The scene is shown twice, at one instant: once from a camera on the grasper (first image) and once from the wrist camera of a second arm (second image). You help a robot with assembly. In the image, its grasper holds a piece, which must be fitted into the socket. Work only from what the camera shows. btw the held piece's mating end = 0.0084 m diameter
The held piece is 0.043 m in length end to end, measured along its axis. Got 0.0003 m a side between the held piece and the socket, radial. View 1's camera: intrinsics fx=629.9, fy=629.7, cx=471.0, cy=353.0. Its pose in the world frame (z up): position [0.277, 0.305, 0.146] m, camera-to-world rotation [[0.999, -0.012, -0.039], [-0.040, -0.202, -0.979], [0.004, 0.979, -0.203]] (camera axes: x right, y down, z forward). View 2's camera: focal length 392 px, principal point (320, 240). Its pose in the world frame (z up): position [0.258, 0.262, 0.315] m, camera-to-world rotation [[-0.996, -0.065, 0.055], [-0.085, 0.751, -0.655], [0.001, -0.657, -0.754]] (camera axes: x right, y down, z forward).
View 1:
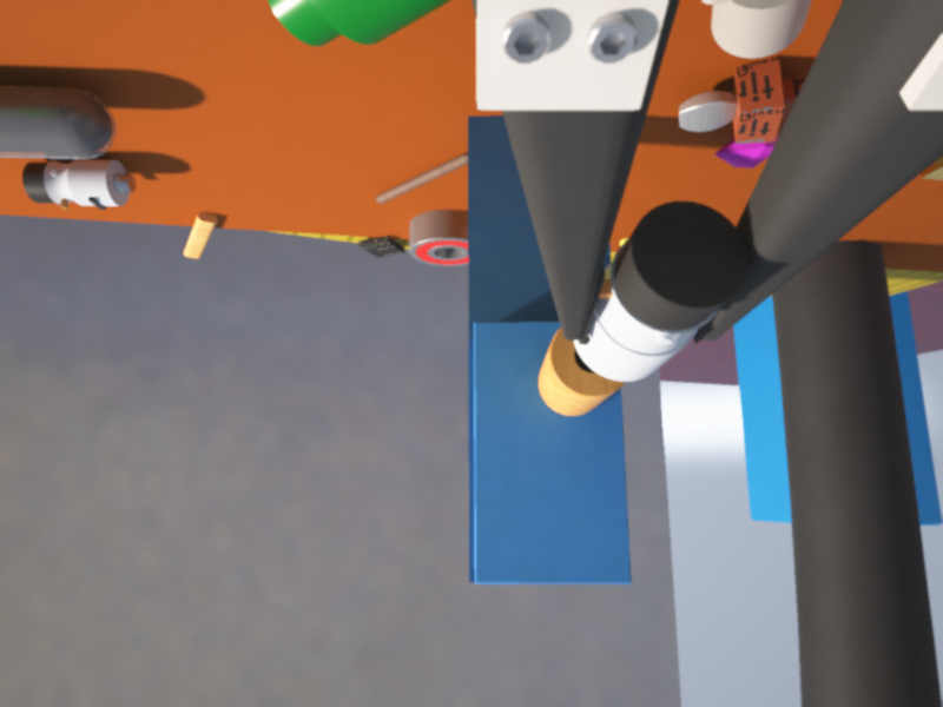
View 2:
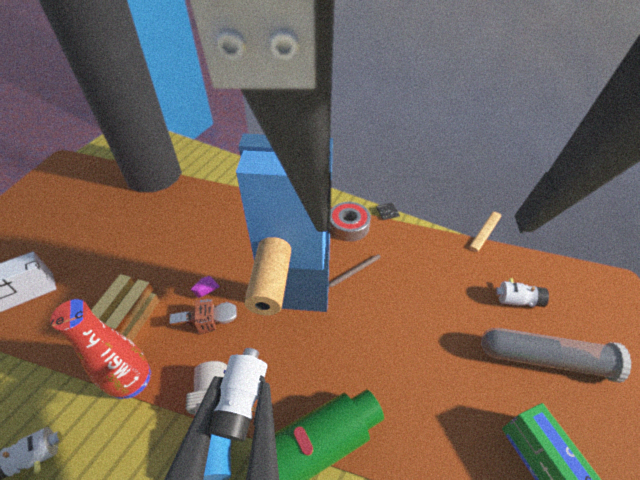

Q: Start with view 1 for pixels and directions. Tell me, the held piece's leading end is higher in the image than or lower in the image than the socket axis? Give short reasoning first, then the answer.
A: Leading end at (613, 343), socket at (591, 355)
Gap along the axis ≈ 30.2 mm
Pushed straight in, it lands at (592, 368)
Its miss has a component of 13.1 px toward the bottom of the picture
Scale that way ≈ 3.73 px/mm
Offset = 13.1 / 3.73 = 3.5 mm
=> lower
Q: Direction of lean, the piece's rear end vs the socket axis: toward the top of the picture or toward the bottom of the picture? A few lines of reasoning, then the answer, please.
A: Leading end at (613, 343)
30 mm back along its center line: (661, 287)
If it were straight, that would be at (645, 305)
The difference has a component of 18.5 px toward the top of the picture
At about 5.66 px/mm, that's 18.5 / 5.66 = 3.3 mm
Its rear end leans asin(3.3 / 30) = 6° that way, so its leading end points toward the bottom of the picture
=> up
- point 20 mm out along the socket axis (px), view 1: (604, 338)
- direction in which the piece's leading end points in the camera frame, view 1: [-0.06, 0.31, 0.95]
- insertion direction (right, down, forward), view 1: [0.04, 0.20, 0.98]
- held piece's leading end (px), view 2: (251, 350)
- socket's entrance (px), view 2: (262, 306)
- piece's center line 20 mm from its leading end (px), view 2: (240, 388)
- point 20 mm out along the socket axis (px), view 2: (256, 336)
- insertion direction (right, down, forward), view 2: [0.08, -0.75, 0.65]
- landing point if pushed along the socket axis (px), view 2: (261, 303)
